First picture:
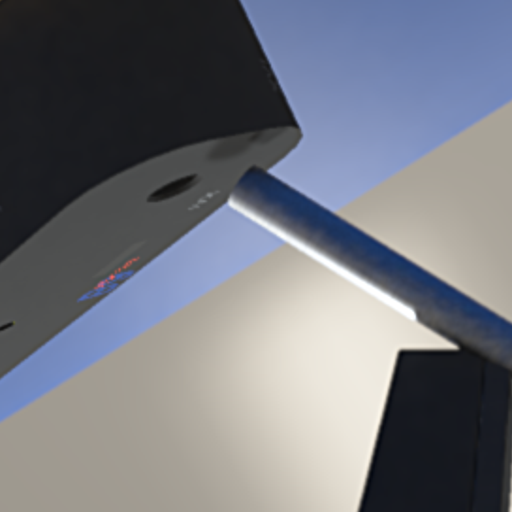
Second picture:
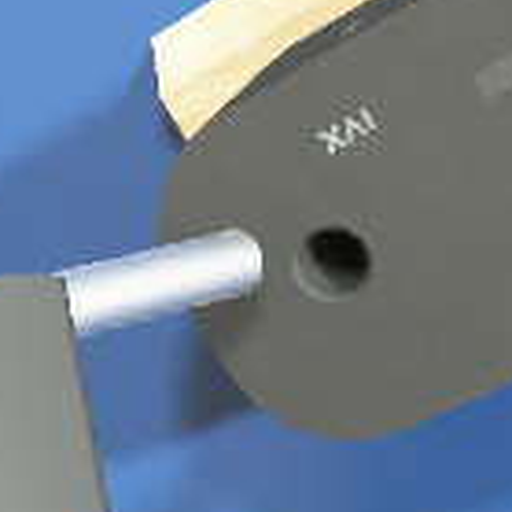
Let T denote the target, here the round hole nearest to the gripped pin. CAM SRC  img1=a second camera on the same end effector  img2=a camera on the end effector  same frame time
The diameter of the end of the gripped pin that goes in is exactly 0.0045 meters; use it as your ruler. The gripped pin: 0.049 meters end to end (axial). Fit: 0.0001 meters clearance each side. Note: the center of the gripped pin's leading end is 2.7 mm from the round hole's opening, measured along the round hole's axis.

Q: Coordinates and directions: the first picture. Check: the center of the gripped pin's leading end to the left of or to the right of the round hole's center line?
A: Right
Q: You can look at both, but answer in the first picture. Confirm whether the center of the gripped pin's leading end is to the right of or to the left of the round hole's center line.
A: Right
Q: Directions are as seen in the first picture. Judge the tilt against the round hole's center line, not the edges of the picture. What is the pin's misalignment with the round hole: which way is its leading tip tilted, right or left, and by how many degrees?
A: Left, 31 degrees
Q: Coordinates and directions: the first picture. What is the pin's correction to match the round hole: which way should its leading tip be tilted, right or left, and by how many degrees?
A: Right, 31 degrees
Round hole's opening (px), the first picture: [175, 188]
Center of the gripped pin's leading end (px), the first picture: [243, 185]
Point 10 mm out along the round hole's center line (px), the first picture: [217, 283]
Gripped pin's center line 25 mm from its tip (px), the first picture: [464, 322]
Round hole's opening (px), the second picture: [331, 264]
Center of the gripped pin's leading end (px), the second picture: [239, 261]
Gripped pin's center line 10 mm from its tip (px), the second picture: [128, 289]
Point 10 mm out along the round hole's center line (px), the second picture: [295, 315]
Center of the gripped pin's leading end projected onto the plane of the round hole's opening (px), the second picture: [250, 248]
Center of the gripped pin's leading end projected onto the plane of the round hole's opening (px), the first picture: [231, 160]
